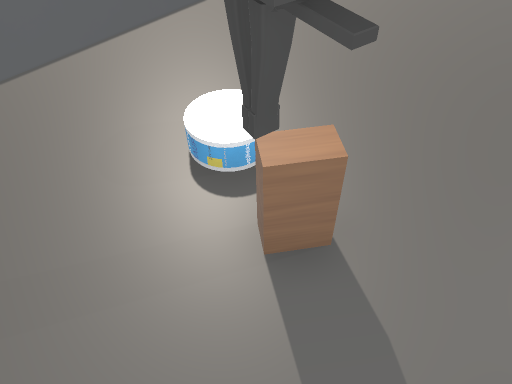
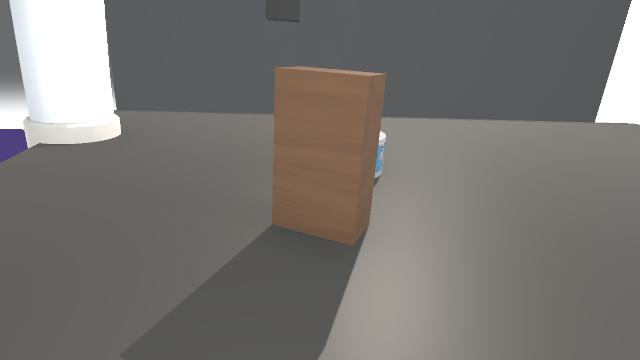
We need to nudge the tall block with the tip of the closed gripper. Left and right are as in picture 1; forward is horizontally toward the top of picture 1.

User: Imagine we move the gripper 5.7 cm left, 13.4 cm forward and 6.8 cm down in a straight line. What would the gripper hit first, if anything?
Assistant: Nothing
